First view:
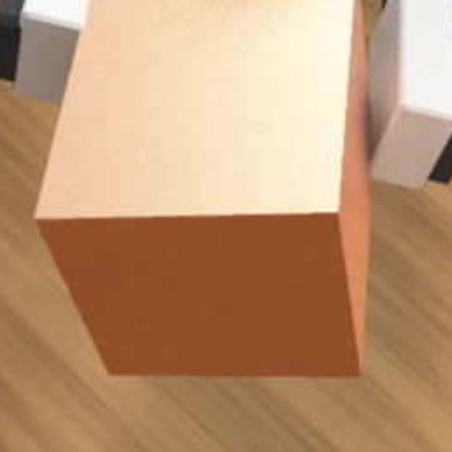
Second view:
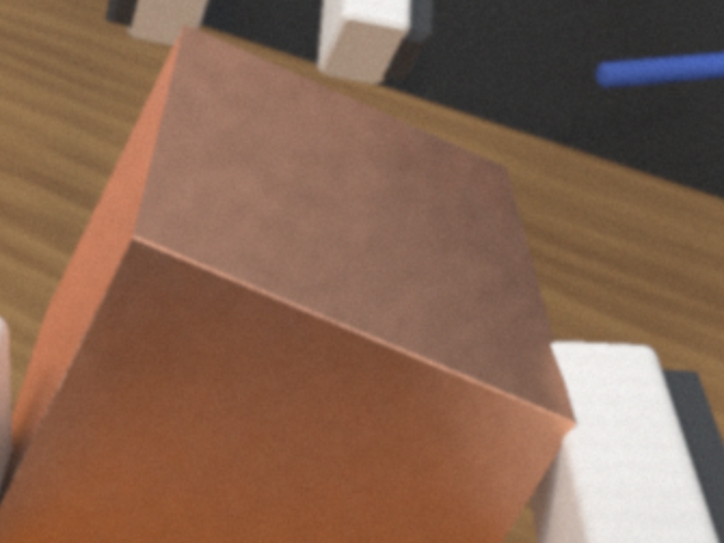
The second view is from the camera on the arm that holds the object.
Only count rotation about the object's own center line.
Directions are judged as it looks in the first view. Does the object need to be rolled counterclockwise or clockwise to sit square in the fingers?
clockwise

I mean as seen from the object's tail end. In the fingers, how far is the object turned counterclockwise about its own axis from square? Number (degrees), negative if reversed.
-23

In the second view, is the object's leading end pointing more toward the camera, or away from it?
away

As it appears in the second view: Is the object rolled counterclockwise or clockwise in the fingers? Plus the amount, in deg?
23° clockwise
